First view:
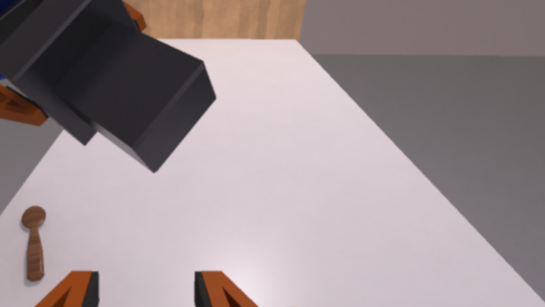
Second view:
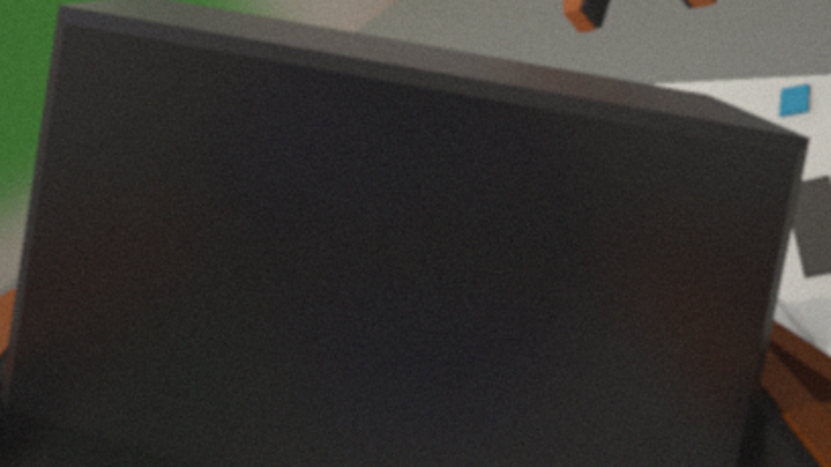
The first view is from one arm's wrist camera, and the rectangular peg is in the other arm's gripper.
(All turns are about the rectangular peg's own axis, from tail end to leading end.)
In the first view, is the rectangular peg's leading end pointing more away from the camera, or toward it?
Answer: toward
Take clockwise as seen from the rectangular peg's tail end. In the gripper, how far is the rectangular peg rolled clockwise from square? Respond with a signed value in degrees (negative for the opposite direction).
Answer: 10
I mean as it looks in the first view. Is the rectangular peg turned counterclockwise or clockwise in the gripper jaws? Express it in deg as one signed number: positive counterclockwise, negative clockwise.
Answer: 10
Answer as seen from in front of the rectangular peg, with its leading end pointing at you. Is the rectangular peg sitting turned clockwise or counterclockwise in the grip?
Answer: counterclockwise
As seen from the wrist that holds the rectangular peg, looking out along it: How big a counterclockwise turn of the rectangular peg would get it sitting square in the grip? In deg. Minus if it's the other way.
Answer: 10
